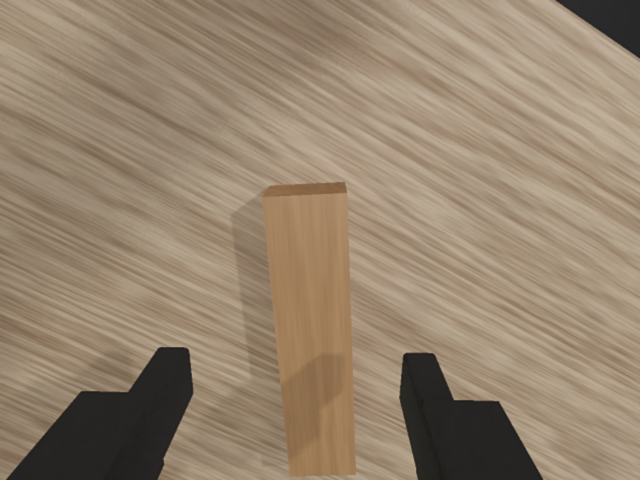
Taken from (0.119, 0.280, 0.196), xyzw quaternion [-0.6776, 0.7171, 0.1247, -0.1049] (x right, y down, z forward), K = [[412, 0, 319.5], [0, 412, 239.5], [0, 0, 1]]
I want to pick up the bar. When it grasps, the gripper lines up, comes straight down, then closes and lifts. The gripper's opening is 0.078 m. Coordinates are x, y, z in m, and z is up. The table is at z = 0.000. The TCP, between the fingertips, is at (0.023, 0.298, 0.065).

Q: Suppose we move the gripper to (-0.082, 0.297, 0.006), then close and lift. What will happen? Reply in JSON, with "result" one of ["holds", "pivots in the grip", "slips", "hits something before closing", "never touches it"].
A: {"result": "holds"}
